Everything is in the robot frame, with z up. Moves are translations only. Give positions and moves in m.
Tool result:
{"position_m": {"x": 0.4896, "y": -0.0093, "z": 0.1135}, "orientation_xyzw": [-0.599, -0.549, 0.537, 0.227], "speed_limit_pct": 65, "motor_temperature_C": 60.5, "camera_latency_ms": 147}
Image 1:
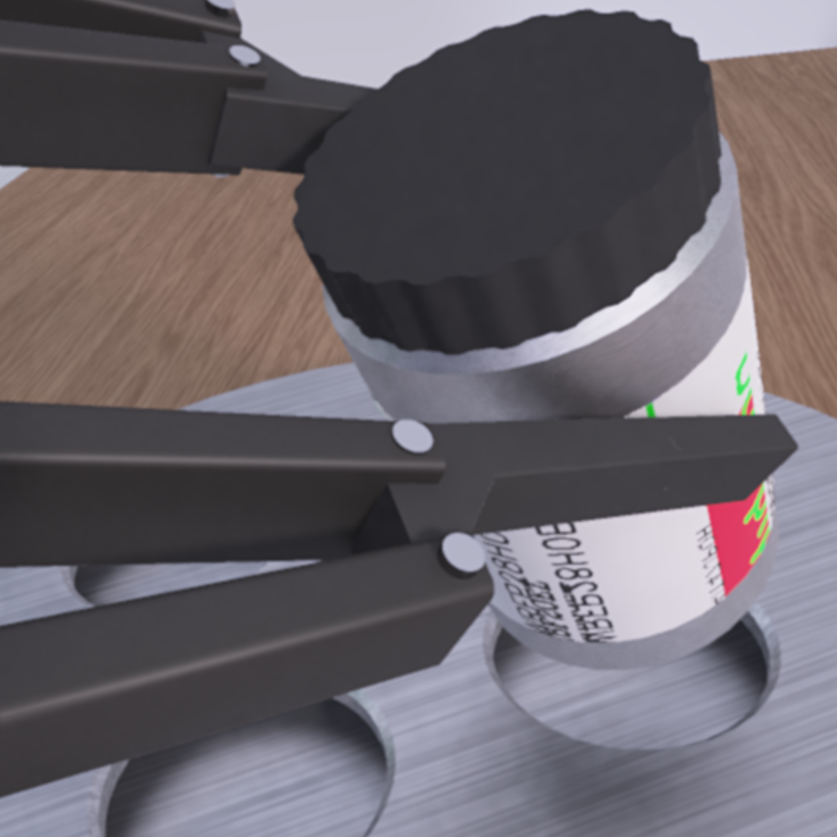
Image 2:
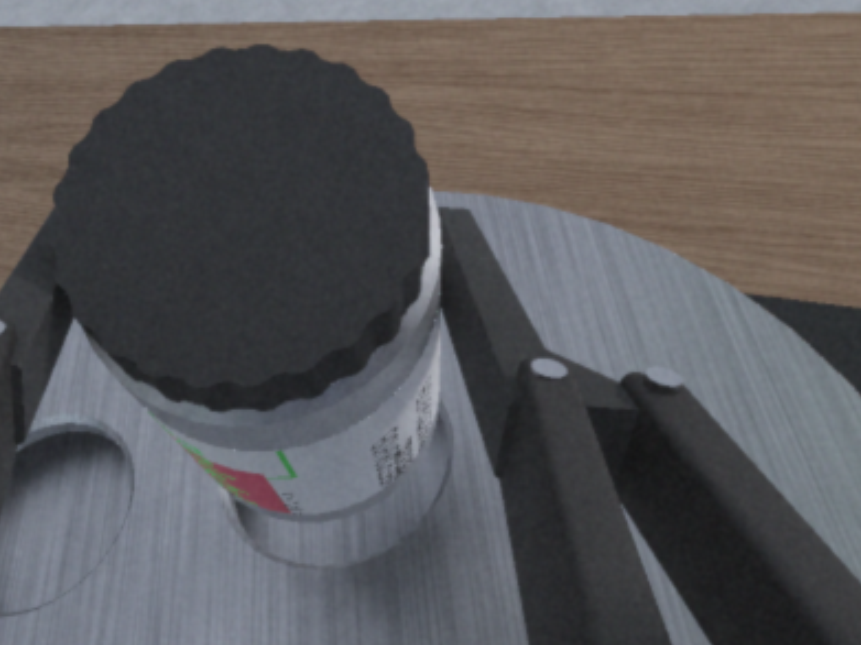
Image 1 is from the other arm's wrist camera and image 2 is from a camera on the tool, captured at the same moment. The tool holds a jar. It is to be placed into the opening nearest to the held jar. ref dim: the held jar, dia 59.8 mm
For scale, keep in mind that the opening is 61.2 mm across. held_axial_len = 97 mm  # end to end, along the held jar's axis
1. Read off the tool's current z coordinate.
0.1135
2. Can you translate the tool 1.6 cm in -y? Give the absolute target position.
{"x": 0.4896, "y": -0.0253, "z": 0.1135}
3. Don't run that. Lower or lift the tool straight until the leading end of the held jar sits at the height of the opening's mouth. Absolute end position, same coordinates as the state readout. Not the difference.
{"x": 0.4896, "y": -0.0093, "z": 0.0813}
